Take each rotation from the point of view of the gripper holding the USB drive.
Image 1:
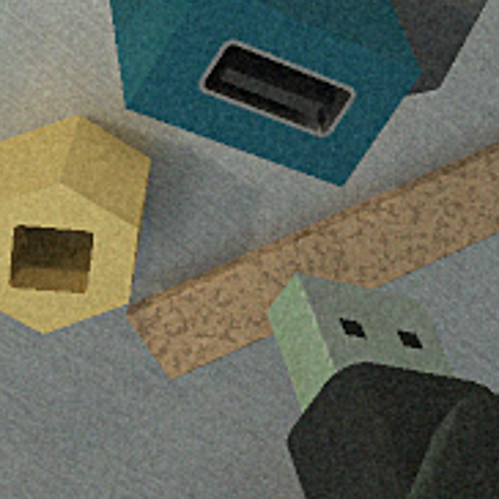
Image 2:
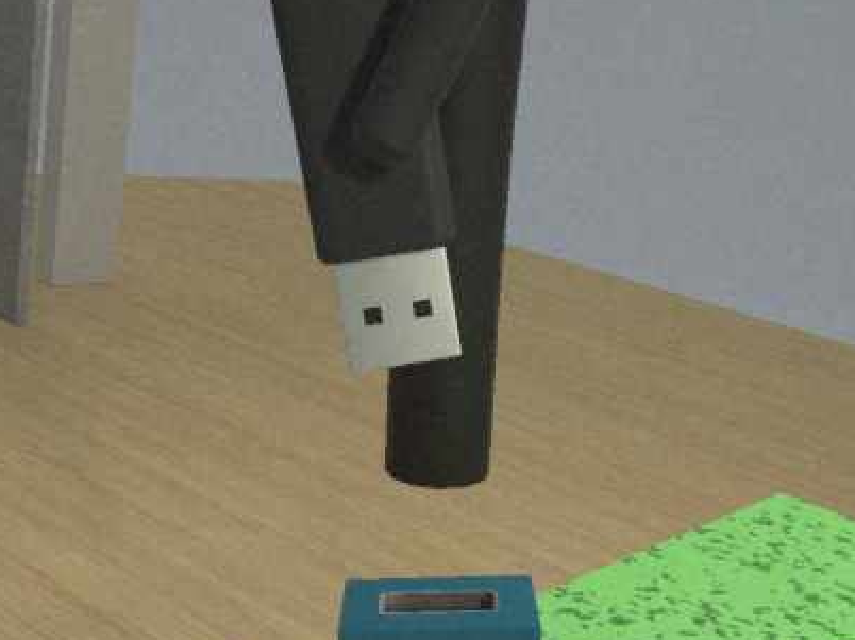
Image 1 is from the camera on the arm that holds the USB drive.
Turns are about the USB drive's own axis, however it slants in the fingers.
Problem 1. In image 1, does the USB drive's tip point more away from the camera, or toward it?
Away
